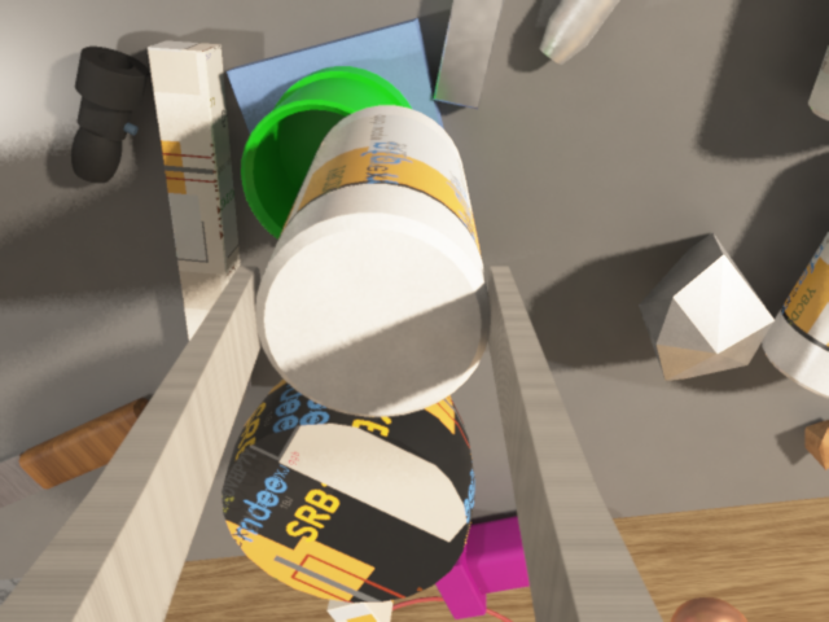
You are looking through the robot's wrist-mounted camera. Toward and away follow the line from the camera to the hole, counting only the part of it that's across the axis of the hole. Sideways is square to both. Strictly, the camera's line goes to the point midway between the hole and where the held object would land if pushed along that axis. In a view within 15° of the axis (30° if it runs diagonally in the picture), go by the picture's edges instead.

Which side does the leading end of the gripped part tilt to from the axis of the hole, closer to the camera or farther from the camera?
farther
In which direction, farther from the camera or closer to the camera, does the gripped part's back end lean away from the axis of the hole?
closer
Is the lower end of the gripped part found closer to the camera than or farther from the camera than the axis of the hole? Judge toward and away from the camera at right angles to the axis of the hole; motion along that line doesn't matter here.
closer
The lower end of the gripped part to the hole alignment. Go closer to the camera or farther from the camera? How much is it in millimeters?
17 mm farther
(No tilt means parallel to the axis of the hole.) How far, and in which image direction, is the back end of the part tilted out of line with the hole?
5° to the right
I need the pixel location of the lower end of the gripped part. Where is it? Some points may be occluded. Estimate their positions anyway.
(388, 179)
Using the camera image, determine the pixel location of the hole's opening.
(320, 183)
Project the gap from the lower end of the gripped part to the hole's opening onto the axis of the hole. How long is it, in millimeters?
12 mm
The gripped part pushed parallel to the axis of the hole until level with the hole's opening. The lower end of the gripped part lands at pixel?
(393, 167)
